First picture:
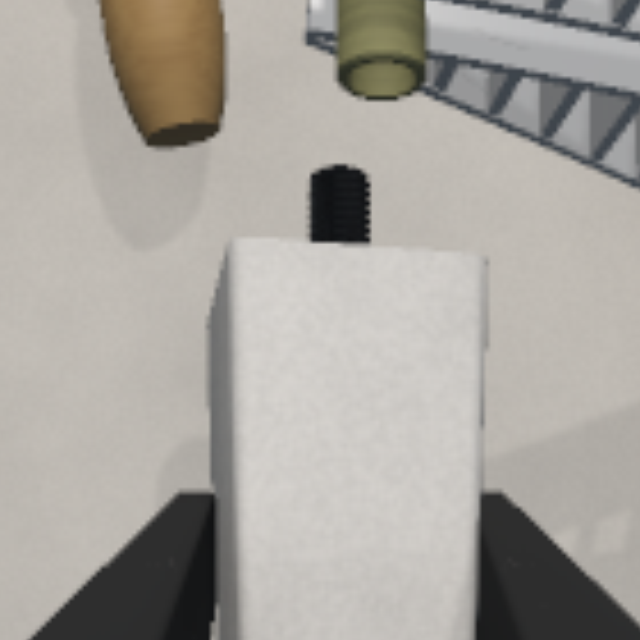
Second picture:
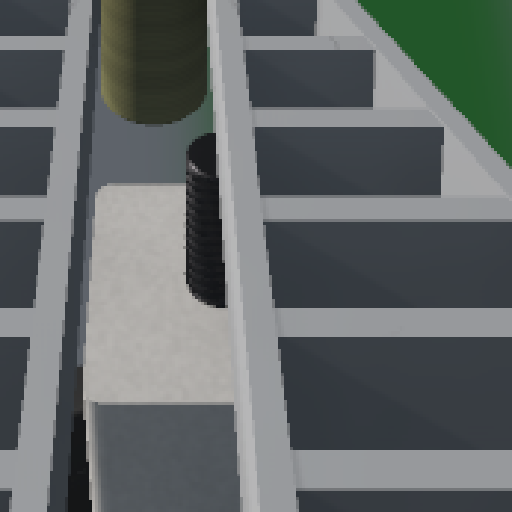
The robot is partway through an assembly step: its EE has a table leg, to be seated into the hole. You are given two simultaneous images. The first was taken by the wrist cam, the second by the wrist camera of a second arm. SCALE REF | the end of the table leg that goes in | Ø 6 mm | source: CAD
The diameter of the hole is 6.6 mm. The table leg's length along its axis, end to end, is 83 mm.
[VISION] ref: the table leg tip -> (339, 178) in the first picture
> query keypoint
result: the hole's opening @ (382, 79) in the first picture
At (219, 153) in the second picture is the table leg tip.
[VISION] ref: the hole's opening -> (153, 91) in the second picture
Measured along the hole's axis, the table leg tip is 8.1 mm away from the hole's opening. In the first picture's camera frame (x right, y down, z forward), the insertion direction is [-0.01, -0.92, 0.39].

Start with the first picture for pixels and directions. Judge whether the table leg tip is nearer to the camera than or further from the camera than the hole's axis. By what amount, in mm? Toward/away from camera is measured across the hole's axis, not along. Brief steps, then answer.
The first picture: tip at (339, 178), hole at (382, 79)
The second picture: tip at (219, 153), hole at (153, 91)
Let g be the gap along the axis, d the offset away from the first picture's camera, and s the offset to the right in the first picture
s ≈ -4.2 mm
In the first picture it looks 9.5 mm out along the axis: 0.86 g + 0.52 d + 0.01 s = 9.5
In the second picture it looks 5.8 mm across the axis (right is positive): 0.98 d - 0.2 s = 5.8
Solving: g = 8.0 mm, d = 5.1 mm
Answer: 5.1 mm further
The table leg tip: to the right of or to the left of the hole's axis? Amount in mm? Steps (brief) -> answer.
Tip at (339, 178), hole at (382, 79)
Gap along the axis ≈ 8.1 mm
Pushed straight in, it lands at (339, 106)
Its miss has a component of 42.7 px to the left
Scale that way ≈ 10.2 px/mm
Offset = 42.7 / 10.2 = 4.2 mm
Answer: 4.2 mm left
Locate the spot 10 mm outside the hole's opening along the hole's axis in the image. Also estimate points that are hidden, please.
(383, 171)
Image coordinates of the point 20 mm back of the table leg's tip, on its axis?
(339, 373)
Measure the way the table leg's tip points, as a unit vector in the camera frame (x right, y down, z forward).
[-0.01, -0.92, 0.39]
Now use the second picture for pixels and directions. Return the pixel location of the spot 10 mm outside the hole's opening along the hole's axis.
(153, 201)
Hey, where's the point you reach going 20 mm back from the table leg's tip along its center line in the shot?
(218, 359)
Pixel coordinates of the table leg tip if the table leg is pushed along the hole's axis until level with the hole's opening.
(220, 68)
